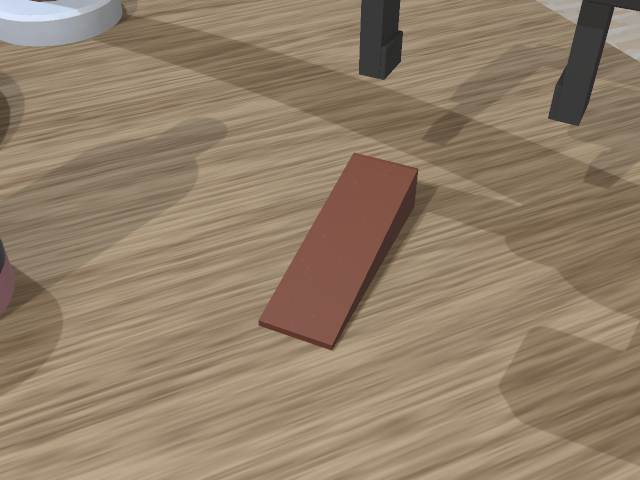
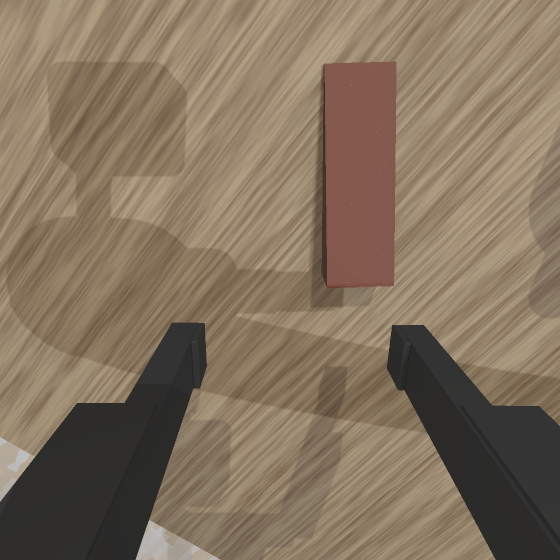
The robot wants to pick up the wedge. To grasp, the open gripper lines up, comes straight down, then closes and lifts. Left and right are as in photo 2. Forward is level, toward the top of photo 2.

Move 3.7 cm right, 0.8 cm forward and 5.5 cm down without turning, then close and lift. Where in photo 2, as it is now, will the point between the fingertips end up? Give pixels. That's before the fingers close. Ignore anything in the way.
[364, 278]

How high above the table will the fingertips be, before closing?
0.7 cm

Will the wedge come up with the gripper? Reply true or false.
true

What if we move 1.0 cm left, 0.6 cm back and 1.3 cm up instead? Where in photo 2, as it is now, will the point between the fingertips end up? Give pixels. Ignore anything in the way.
[272, 379]

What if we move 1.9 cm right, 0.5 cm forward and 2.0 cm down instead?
[339, 313]

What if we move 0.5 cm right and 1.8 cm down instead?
[308, 325]

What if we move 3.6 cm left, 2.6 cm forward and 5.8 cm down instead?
[221, 243]
